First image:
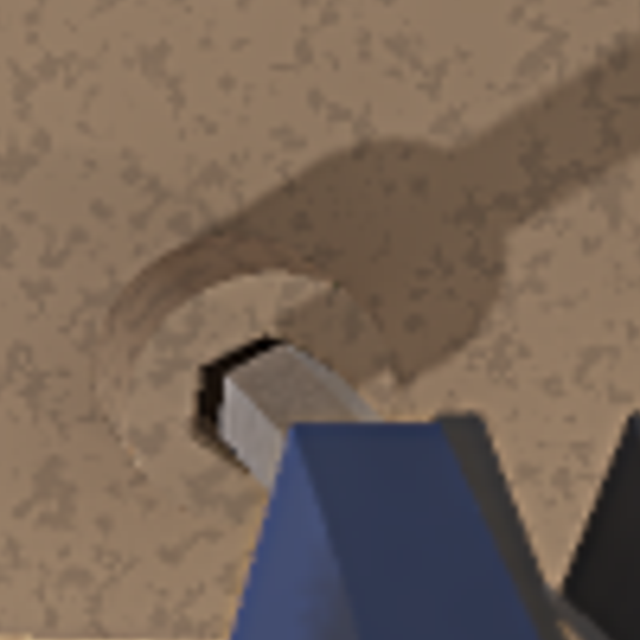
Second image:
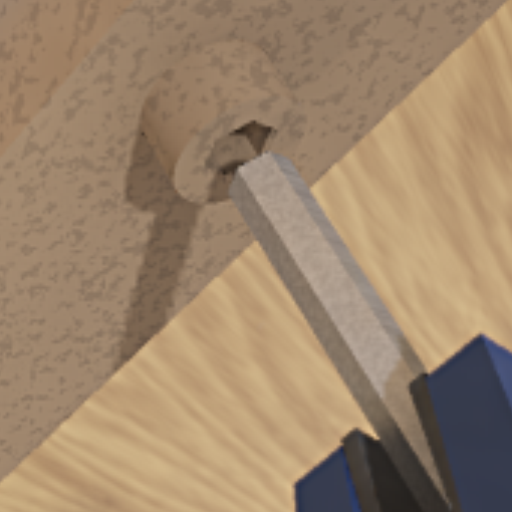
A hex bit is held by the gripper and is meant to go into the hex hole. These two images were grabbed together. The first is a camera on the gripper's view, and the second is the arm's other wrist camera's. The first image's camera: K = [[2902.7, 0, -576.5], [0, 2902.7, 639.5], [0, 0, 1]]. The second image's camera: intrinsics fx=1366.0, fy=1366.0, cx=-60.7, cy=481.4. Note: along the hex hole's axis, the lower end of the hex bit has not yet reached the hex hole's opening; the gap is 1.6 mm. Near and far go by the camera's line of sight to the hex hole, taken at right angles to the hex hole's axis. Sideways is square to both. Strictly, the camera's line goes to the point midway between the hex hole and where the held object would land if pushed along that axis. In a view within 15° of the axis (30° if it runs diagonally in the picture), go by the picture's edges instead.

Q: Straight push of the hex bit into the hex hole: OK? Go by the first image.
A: Yes. It's lined up and straight, so push it straight in.
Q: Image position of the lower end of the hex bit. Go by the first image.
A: (275, 401)
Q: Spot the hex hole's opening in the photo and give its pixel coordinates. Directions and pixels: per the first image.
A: (259, 401)
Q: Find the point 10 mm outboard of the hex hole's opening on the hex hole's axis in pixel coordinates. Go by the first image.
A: (352, 503)
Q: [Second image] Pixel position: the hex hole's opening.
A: (239, 151)
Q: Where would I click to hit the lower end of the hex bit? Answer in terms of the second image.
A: (256, 172)
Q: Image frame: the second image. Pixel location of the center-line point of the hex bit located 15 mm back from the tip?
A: (381, 370)
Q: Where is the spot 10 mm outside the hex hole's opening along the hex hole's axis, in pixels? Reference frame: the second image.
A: (319, 277)
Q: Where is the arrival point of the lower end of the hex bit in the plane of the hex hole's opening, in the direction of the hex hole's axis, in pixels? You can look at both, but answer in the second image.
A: (244, 154)
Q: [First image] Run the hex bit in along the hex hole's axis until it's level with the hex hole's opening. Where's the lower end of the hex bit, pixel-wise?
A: (262, 386)
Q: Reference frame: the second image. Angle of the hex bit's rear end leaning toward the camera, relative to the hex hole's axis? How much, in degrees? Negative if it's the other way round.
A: 0
